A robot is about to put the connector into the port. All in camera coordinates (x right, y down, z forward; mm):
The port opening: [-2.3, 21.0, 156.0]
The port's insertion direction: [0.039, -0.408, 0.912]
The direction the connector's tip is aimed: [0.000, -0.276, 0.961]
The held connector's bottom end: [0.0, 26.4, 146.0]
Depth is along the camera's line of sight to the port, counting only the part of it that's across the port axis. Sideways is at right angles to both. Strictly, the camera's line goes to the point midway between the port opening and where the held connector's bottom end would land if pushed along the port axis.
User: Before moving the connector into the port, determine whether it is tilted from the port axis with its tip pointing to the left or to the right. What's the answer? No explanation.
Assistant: Left
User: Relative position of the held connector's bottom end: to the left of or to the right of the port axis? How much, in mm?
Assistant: Right, 2.7 mm
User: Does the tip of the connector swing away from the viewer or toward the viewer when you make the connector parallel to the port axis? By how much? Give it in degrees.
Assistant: Toward, 8°
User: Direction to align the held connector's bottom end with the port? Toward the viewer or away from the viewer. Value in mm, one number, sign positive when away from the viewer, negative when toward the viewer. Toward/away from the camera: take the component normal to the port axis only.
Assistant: -0.6
